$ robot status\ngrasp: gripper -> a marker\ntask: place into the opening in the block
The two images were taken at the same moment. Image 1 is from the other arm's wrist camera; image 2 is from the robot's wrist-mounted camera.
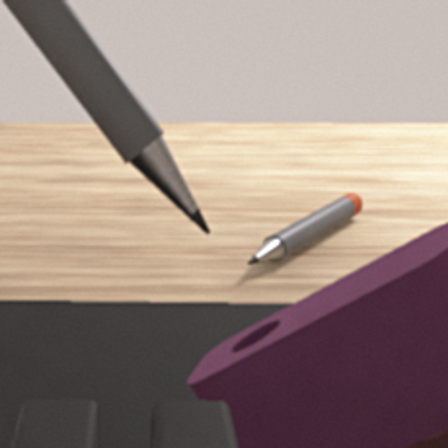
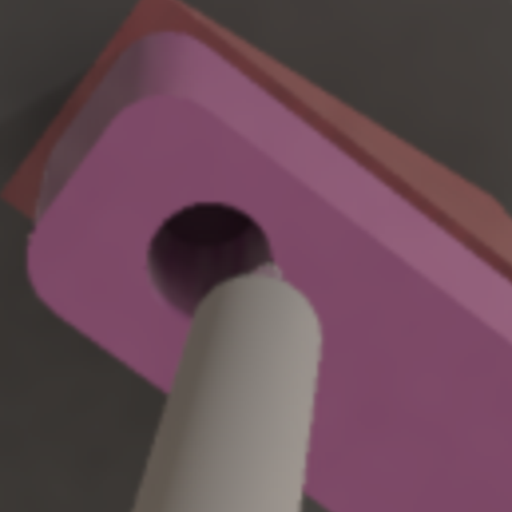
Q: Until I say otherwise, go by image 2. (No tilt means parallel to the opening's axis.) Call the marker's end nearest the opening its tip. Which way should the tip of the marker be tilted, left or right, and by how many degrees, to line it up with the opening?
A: Left, 5.1 degrees
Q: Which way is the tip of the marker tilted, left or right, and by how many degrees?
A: Right, 5.1 degrees
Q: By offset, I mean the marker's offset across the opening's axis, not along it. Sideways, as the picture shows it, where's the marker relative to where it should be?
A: Too far right
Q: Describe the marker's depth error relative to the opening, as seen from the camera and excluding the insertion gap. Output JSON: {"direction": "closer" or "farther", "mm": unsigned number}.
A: {"direction": "closer", "mm": 7.9}
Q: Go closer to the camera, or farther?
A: Farther.
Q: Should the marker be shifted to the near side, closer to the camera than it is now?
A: No
